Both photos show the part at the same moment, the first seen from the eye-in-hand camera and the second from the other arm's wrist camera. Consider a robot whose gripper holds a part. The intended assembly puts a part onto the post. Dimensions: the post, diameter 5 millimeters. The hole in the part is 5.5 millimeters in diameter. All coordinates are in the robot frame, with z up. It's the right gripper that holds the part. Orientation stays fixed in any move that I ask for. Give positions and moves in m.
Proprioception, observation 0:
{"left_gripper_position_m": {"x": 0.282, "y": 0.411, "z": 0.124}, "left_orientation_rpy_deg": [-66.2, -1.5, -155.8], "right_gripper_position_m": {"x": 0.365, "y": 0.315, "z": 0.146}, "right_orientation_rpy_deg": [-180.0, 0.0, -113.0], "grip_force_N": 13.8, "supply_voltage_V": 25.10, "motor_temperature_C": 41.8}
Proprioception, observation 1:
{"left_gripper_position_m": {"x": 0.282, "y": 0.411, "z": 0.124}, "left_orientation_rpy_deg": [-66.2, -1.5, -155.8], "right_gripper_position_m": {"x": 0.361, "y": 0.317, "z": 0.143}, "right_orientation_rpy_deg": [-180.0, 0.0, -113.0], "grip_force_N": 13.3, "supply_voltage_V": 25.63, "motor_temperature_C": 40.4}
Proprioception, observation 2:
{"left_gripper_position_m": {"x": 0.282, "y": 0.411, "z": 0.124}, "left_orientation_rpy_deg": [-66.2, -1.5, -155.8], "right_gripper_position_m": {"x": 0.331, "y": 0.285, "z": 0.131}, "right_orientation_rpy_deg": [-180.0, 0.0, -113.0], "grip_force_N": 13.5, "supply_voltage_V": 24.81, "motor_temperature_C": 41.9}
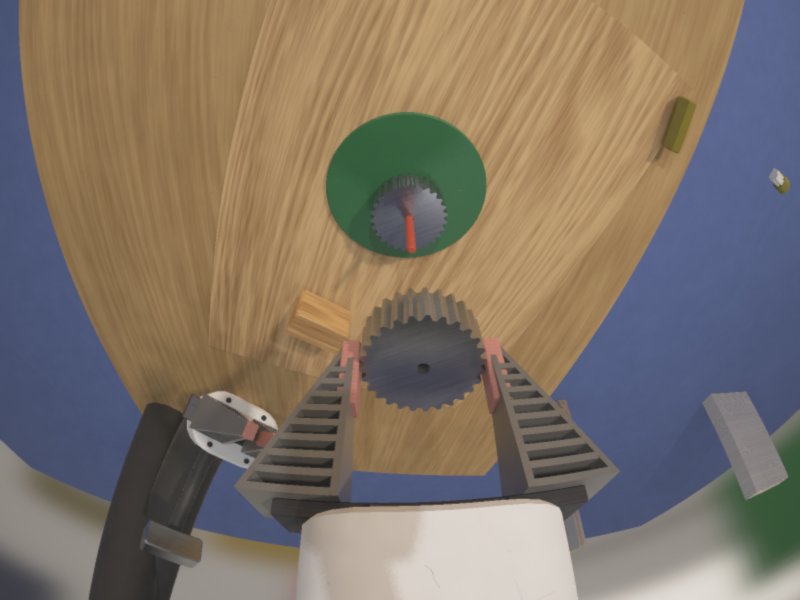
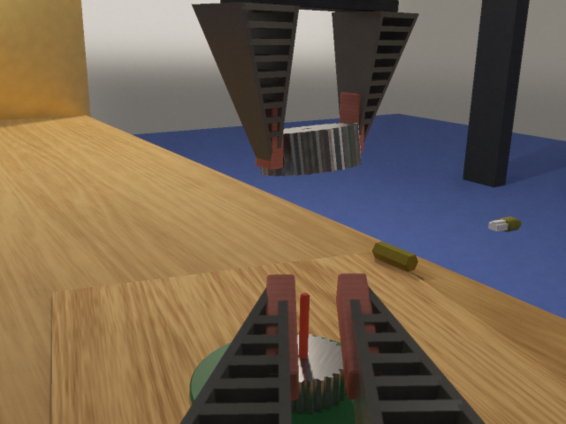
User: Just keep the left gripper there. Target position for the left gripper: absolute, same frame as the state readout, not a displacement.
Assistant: {"x": 0.282, "y": 0.411, "z": 0.124}
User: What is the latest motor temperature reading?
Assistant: 41.9 C
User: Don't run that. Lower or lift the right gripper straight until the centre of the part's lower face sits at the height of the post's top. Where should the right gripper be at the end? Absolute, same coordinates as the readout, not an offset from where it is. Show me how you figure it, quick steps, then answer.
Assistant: Now at {"x": 0.331, "y": 0.285, "z": 0.131}
Move by {"x": 0.000, "y": 0.000, "z": -0.067}
x: 0.331 + 0.000 = 0.331
y: 0.285 + 0.000 = 0.285
z: 0.131 - 0.067 = 0.064
Answer: {"x": 0.331, "y": 0.285, "z": 0.064}
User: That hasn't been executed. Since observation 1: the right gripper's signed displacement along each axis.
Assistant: {"x": -0.030, "y": -0.032, "z": -0.012}
